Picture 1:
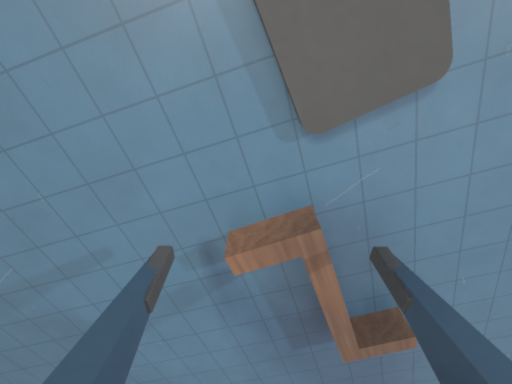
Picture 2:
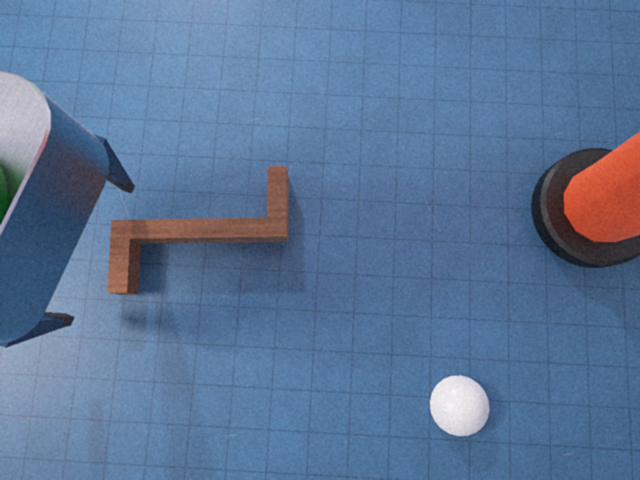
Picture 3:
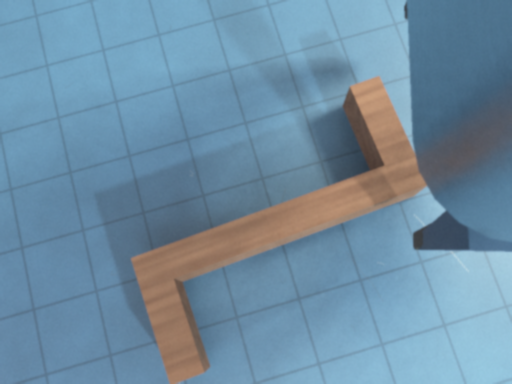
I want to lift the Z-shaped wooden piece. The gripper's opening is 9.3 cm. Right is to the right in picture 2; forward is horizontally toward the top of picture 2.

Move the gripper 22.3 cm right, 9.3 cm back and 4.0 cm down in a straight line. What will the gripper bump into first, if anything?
The Z-shaped wooden piece
